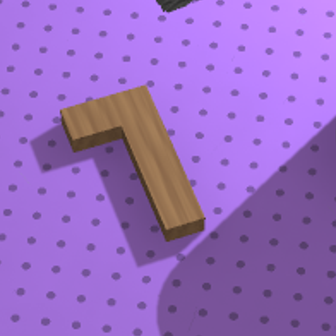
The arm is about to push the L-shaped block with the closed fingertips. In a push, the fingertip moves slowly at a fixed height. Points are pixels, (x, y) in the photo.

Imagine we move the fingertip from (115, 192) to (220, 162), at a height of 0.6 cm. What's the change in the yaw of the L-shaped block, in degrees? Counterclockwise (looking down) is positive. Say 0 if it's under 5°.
51
